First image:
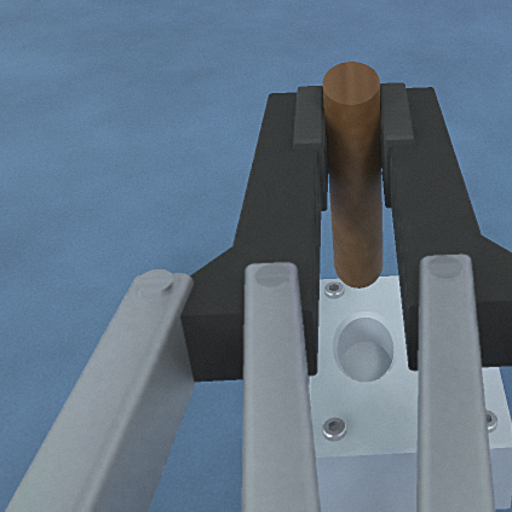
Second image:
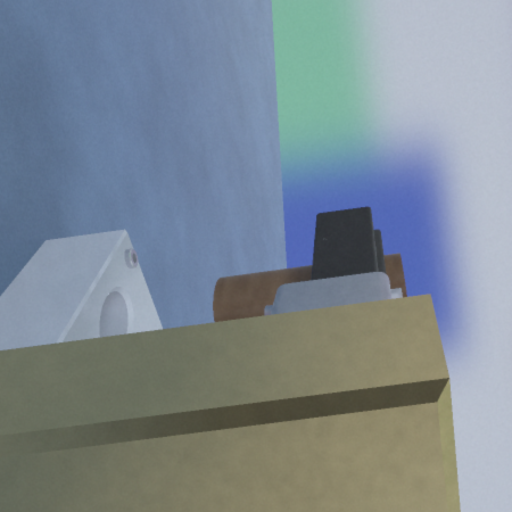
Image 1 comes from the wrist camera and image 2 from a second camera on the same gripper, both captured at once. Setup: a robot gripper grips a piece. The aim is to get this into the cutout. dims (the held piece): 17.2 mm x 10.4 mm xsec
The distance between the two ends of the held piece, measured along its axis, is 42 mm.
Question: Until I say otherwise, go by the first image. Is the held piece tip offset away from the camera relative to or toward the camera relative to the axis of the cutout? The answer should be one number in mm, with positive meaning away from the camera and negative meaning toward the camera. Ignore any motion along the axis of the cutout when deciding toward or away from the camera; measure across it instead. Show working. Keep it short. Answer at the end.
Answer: The first image: tip at (358, 260), cutout at (365, 344)
The second image: tip at (221, 304), cutout at (117, 323)
Let g be the gap along the axis, d the offset away from the first image's camera, and s the offset to the right in the first image
s ≈ -0.7 mm
In the first image it looks 17.3 mm out along the axis: 0.69 g + 0.72 d = 17.3
In the second image it looks 22.3 mm out along the axis: 0.92 g + 0.33 d + 0.2 s = 22.3
Solving: g = 24.0 mm, d = 1.0 mm
So: 1.0
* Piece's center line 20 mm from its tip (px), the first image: (355, 182)
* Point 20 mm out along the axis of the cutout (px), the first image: (362, 277)
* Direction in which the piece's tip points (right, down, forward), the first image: [0.02, 0.85, 0.53]
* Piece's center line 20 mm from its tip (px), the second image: (307, 292)
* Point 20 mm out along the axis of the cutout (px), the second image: (203, 311)
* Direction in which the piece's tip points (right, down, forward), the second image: [-0.99, 0.13, 0.02]
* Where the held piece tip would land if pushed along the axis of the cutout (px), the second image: (117, 318)
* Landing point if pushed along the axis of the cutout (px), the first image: (362, 342)
